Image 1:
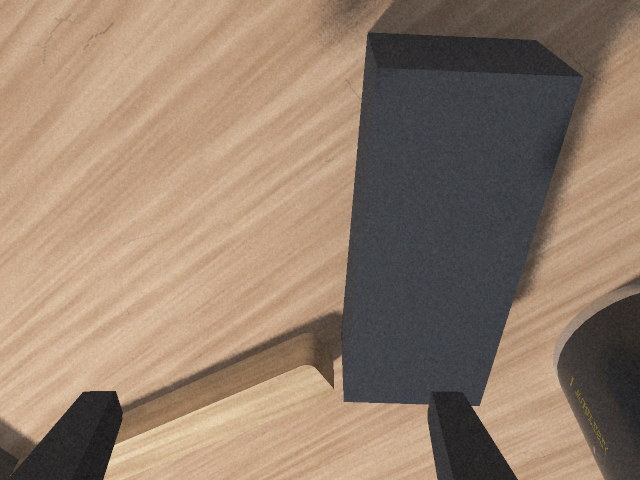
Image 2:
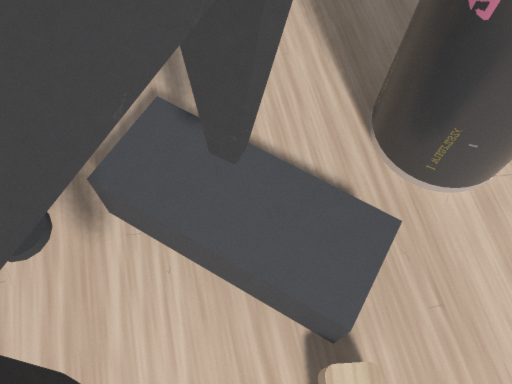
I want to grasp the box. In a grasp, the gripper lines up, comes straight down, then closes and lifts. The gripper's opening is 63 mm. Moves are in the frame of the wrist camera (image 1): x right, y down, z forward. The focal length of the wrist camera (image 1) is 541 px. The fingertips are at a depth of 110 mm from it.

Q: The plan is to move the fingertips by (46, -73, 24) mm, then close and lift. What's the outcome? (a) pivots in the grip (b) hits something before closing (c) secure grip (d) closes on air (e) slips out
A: c

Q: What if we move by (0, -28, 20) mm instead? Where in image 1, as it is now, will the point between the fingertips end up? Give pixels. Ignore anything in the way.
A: (281, 258)

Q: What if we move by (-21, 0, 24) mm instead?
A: (197, 373)

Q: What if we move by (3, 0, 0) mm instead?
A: (288, 402)

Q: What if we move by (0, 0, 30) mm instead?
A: (283, 367)

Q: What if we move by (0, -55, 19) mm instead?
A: (280, 147)
